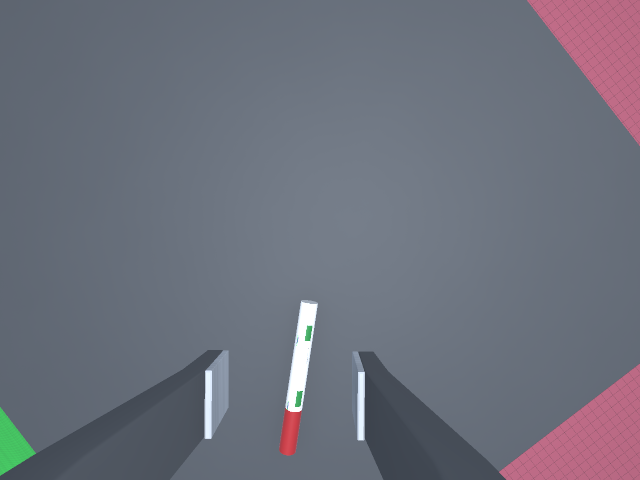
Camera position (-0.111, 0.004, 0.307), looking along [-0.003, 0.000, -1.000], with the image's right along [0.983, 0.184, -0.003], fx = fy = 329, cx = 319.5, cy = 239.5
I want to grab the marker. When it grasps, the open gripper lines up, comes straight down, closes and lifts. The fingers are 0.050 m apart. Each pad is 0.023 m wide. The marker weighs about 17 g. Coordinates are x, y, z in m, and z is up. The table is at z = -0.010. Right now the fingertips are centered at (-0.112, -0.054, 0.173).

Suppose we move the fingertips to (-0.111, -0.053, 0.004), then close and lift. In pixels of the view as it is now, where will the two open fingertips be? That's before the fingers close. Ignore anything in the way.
(281, 301) and (335, 301)

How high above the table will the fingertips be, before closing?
0.014 m

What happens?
It slips out of the fingers as they lift.

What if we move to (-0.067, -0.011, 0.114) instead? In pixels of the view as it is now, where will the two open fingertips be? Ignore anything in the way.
(346, 279) and (432, 280)

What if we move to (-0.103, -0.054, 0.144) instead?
(264, 357) and (365, 358)

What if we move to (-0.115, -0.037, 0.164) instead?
(236, 331) and (351, 332)

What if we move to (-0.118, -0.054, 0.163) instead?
(222, 367) and (336, 368)
